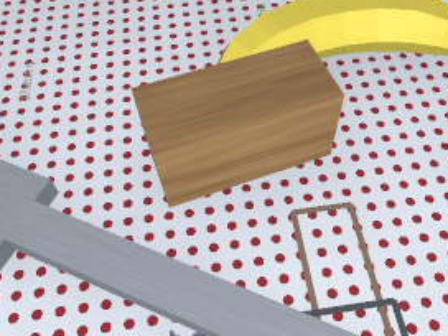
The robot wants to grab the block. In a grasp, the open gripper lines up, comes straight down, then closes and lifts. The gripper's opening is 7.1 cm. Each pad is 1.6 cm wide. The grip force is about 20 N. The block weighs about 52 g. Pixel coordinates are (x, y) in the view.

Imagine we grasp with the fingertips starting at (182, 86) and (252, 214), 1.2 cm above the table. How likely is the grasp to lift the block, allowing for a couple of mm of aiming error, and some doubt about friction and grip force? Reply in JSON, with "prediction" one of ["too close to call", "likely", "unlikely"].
{"prediction": "likely"}
